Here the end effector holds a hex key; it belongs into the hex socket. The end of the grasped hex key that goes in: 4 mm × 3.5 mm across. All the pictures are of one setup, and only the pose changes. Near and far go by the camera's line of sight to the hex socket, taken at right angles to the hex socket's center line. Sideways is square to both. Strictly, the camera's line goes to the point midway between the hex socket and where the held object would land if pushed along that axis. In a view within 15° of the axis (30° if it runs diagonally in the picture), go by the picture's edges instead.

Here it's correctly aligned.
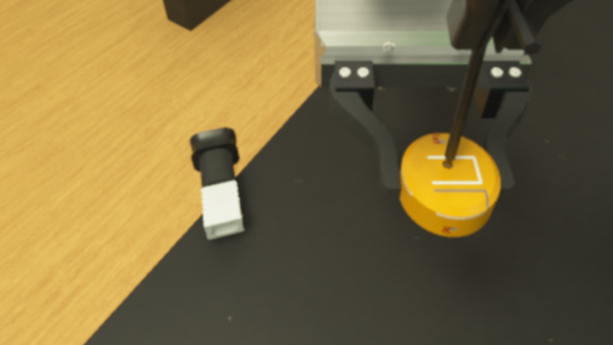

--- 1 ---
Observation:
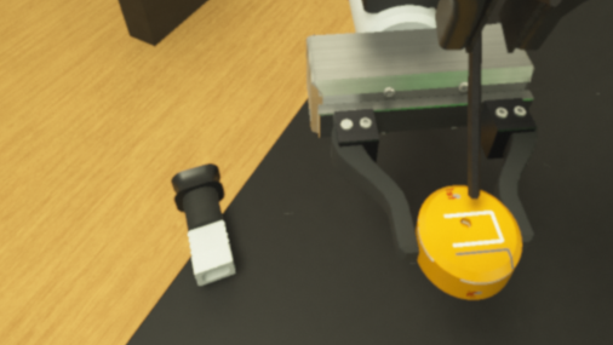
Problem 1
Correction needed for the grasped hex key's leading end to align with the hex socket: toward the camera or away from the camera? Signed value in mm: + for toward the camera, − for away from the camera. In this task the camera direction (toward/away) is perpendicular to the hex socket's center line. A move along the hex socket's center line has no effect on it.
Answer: +1.0

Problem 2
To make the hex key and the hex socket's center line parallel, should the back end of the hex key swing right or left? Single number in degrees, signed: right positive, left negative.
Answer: +13

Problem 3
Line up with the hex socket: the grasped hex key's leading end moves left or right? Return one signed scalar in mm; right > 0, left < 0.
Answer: +0.5

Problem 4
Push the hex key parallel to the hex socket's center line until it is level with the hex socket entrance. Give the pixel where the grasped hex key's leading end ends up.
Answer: [465, 219]
